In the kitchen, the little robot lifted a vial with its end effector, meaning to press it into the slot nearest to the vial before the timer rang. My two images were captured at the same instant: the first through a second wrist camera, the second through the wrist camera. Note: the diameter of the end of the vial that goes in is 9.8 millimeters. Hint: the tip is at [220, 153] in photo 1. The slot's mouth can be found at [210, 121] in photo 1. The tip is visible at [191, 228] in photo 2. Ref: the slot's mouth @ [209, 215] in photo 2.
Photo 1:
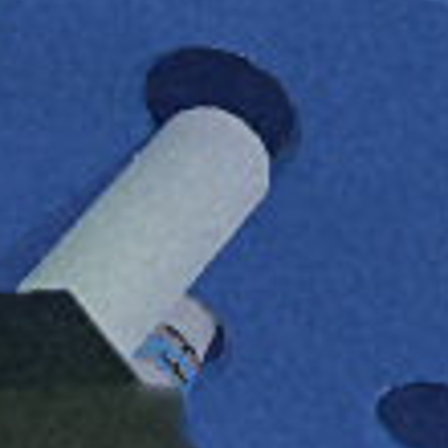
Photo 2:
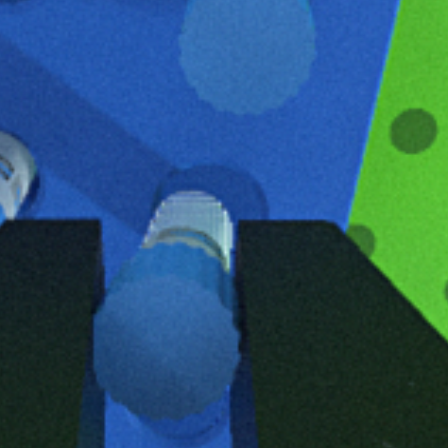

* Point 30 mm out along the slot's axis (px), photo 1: [70, 399]
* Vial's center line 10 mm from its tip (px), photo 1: [154, 230]
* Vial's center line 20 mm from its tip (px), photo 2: [183, 265]
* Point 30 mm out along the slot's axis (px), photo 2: [198, 332]
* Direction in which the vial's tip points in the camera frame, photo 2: [0.09, -0.27, 0.96]
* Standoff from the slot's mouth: 1.1 mm
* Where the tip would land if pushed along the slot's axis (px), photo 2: [191, 225]
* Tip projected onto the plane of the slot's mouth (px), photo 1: [225, 144]
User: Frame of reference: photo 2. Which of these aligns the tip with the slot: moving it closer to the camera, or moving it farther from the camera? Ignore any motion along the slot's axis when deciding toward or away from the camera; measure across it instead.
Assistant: Closer
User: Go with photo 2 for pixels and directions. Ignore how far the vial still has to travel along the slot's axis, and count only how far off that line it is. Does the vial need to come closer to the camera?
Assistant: Yes.
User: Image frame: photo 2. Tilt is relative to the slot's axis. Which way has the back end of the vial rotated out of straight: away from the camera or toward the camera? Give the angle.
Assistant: Toward the camera, 12°
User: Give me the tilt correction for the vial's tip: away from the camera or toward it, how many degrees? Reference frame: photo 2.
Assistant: Toward the camera, 12°
